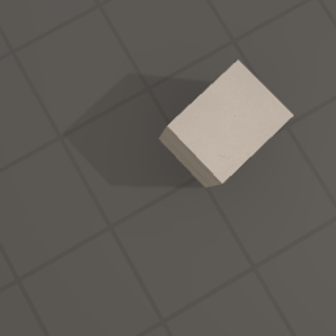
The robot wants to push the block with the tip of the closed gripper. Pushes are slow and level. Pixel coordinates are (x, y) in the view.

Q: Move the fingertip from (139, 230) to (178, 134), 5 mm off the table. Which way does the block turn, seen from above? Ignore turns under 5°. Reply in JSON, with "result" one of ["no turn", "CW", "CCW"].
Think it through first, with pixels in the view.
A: In the view, it goes mostly up.
The center of mass is at (220, 128). Projected to the push's height, it's at (214, 132).
The push's line passes left of the center of mass.
Pushing up, left of the center of mass, turns it clockwise.
Answer: {"result": "CW"}
